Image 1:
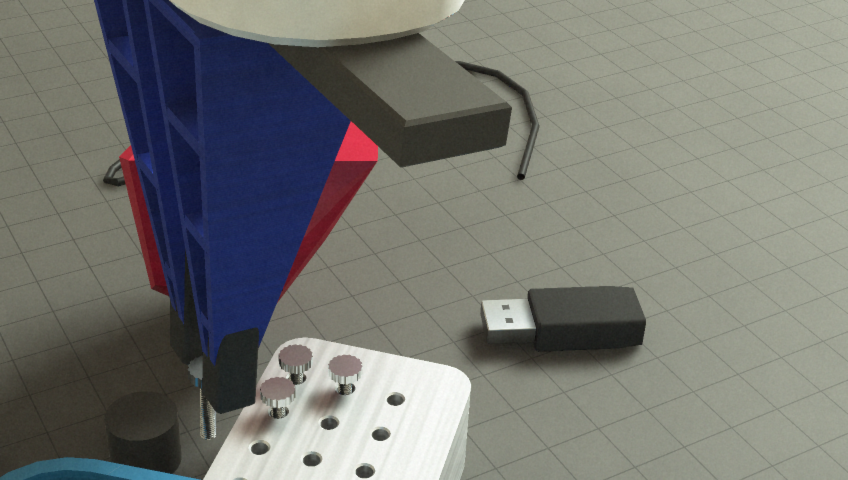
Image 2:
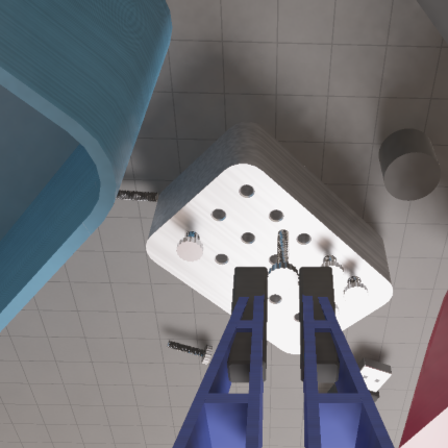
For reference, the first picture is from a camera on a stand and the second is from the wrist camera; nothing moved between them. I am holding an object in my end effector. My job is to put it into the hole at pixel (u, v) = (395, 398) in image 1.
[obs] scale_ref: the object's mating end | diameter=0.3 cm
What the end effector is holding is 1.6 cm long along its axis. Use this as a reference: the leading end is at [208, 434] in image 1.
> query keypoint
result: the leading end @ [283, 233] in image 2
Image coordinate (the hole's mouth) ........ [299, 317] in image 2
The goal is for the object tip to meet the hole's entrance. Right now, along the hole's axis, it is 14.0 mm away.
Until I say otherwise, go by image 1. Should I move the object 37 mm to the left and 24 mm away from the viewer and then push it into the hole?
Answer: No. That move goes the wrong way. Swing the object's rear end 3° to the left, pivoting on its leading end. Shift the object 37 mm to the right and 24 mm away from the viewer. Then slide it straight in.
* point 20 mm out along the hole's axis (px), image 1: [397, 324]
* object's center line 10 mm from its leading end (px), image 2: [283, 261]
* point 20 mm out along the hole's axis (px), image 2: [301, 367]
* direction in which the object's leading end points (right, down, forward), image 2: [0.00, -0.72, 0.70]
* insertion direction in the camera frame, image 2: [0.00, -0.68, 0.74]
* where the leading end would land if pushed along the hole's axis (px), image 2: [283, 200]
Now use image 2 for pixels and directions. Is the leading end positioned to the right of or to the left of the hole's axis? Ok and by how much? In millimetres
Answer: 4 mm left
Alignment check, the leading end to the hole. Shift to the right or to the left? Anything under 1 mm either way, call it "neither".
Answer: right
